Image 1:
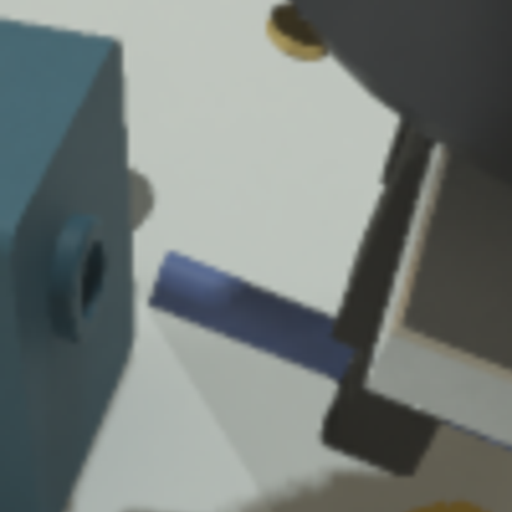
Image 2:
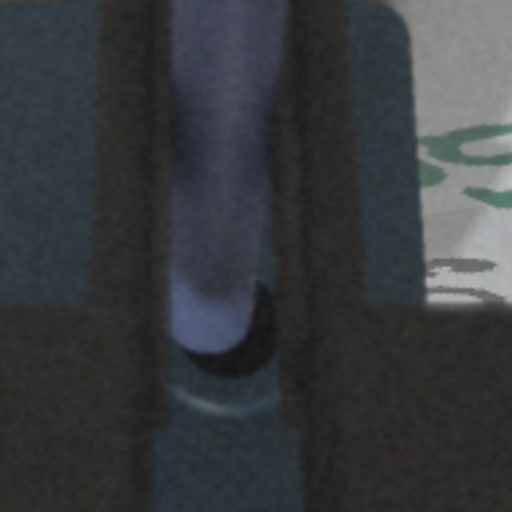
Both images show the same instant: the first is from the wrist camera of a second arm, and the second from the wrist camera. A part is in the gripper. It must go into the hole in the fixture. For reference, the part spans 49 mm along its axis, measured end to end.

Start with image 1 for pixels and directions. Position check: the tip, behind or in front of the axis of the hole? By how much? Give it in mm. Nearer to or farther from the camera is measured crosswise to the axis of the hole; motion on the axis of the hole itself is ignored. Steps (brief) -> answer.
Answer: Tip at x=158, y=277, hole at x=92, y=280
Gap along the axis ≈ 5.9 mm
Pushed straight in, it lands at x=97, y=266
Its miss has a component of 2.5 px away from the viewer
Scale that way ≈ 2.74 px/mm
Offset = 2.5 / 2.74 = 0.9 mm
Final answer: 0.9 mm behind
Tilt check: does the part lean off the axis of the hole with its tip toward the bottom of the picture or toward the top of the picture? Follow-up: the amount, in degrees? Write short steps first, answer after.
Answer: Tip at x=158, y=277
10 mm back along its center line: x=258, y=317
If it were straight, that would be at x=262, y=296
The difference has a component of 22.2 px toward the bottom of the picture
At about 10.66 px/mm, that's 22.2 / 10.66 = 2.1 mm
Its back end leans asin(2.1 / 10) = 12° that way, so its tip points toward the top of the picture
Final answer: 12° up
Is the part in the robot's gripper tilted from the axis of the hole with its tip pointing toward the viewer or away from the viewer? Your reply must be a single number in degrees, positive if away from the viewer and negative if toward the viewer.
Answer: -9
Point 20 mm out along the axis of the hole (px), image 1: x=302, y=317
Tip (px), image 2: x=207, y=311
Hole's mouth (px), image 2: x=229, y=322
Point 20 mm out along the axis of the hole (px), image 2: x=239, y=254
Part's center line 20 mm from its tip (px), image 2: x=219, y=153
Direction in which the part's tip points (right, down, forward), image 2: [-0.02, 0.65, 0.76]
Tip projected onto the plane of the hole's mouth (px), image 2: x=206, y=329
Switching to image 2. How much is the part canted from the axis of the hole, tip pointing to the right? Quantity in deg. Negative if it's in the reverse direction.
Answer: -1
